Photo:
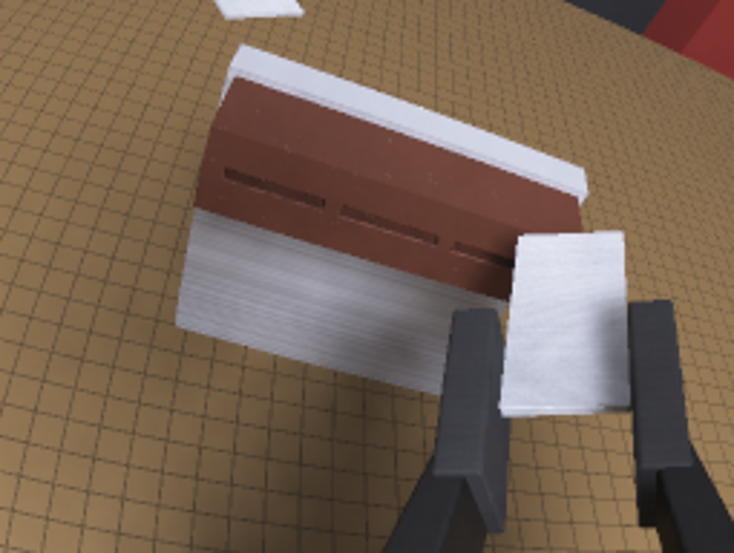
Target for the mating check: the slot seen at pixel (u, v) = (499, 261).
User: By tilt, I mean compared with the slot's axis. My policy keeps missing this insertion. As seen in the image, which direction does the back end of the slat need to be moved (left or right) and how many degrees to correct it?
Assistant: Right, 7 degrees

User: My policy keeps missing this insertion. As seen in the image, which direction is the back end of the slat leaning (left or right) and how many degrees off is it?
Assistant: Left, 7 degrees

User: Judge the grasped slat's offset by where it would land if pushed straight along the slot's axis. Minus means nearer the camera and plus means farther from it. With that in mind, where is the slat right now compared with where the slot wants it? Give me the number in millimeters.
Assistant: -12.0 mm

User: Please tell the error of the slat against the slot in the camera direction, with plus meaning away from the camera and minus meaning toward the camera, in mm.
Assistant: -12.0 mm

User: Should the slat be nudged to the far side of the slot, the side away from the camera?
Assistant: Yes

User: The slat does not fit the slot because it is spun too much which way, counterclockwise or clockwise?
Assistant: counterclockwise

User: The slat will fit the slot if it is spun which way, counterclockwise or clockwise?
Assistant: clockwise

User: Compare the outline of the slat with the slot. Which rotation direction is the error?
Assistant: Counterclockwise

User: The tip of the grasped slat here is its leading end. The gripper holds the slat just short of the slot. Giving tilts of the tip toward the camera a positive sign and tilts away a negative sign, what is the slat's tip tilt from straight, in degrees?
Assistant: -3°

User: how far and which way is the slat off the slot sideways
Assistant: 16.1 mm right

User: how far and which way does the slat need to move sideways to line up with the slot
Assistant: 16.1 mm left

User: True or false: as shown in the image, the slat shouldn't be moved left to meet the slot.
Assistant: False
